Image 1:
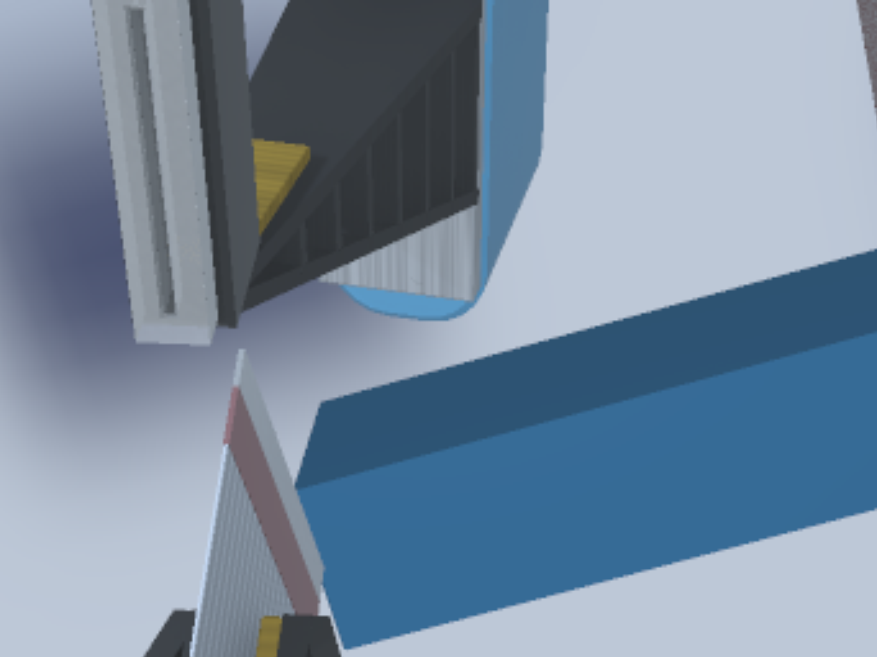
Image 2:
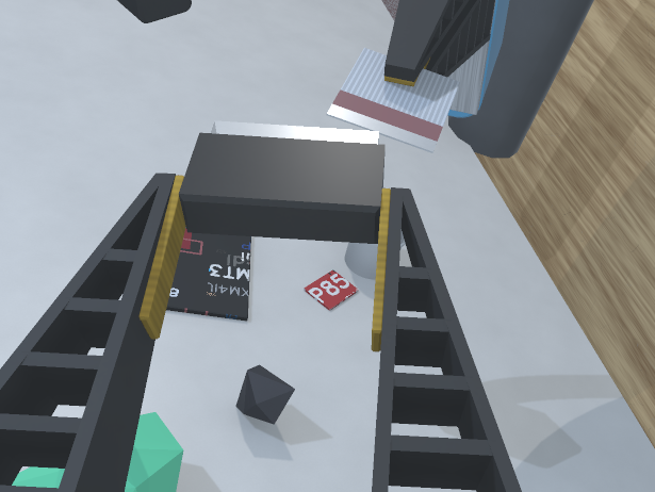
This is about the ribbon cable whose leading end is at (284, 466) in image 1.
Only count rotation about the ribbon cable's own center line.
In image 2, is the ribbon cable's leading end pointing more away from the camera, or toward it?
toward
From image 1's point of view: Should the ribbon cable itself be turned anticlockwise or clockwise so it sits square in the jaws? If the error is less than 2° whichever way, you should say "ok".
clockwise
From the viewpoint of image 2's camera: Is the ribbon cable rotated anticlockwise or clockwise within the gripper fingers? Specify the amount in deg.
clockwise, 10°
